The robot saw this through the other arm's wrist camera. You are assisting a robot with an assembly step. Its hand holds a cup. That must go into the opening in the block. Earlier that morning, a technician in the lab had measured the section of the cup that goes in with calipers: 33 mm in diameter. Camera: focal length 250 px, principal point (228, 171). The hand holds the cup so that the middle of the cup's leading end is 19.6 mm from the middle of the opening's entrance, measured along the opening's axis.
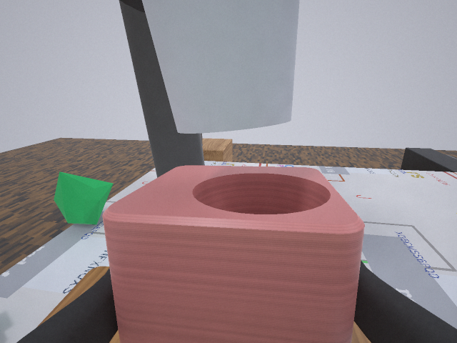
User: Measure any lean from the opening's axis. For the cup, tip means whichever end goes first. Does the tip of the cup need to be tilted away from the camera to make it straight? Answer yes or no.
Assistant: no

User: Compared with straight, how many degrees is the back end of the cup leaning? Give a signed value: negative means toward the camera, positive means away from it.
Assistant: -2°

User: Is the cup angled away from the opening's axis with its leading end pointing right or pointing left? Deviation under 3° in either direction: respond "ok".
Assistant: right

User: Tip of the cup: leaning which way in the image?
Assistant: Right
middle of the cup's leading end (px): (233, 125)
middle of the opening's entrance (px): (259, 188)
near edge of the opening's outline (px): (263, 214)
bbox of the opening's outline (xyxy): [192, 173, 330, 214]
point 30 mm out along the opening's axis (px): (260, 87)
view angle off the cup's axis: 86°
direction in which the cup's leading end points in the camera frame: [0.10, 0.96, 0.25]
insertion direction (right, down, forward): [0.02, 0.97, 0.22]
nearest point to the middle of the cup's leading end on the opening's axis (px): (259, 124)
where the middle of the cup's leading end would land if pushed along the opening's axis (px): (234, 188)
